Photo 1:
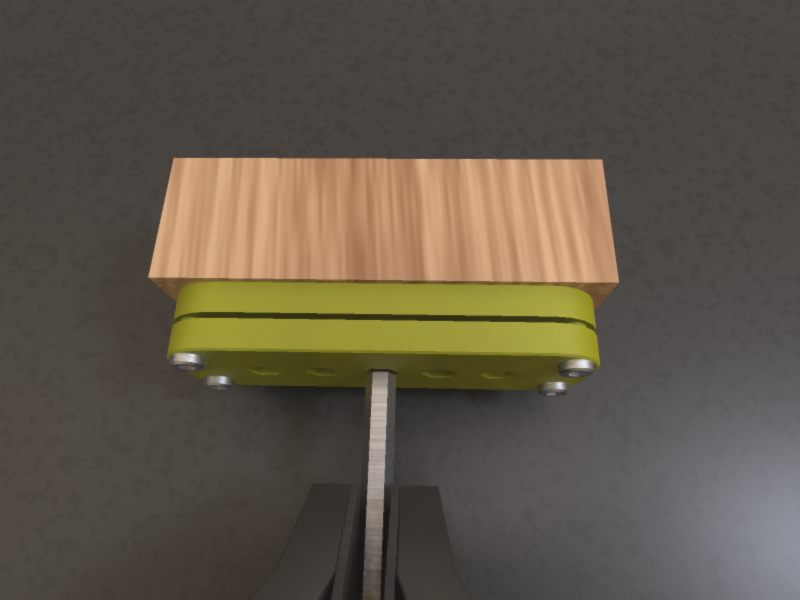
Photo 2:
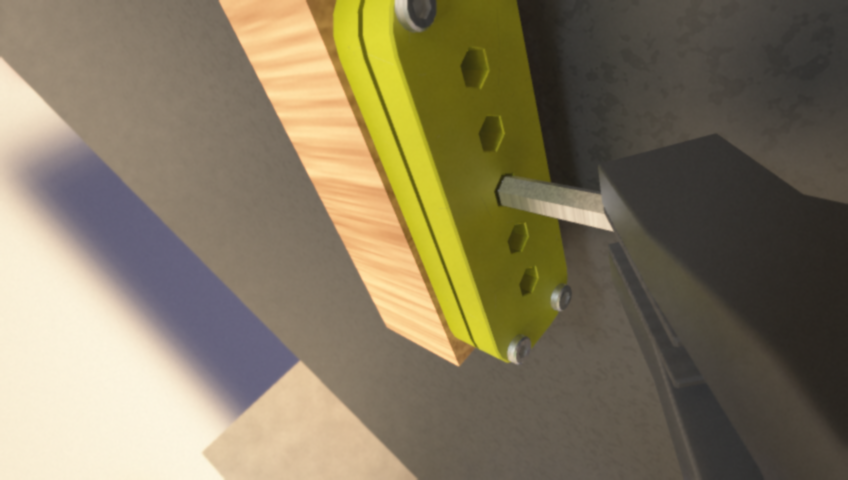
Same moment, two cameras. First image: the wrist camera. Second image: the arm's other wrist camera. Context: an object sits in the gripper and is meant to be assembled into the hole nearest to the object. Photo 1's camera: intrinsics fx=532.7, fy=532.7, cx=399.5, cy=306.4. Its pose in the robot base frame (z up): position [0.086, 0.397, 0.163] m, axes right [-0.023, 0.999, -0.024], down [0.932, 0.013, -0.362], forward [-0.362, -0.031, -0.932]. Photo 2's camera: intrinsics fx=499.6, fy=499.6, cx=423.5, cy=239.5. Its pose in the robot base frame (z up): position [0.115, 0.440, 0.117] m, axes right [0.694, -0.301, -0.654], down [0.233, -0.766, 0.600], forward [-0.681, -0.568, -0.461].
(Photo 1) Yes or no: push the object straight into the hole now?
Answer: Yes. It's lined up and straight, so push it straight in.

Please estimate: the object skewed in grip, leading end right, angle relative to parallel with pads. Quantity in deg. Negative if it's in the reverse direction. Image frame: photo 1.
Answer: 0
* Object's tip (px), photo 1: (381, 373)
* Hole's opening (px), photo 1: (381, 372)
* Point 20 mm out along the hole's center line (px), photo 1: (377, 476)
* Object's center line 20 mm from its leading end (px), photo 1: (377, 477)
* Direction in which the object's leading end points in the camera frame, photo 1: [0.03, -0.93, 0.36]
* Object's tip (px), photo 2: (506, 190)
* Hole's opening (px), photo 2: (506, 190)
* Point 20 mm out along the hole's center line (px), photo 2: (608, 210)
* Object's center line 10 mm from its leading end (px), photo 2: (553, 199)
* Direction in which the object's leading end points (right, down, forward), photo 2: [-0.69, -0.24, 0.68]
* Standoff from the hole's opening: 0.0002 m
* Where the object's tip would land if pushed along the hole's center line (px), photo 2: (506, 190)
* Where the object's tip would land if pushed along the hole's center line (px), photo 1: (381, 372)
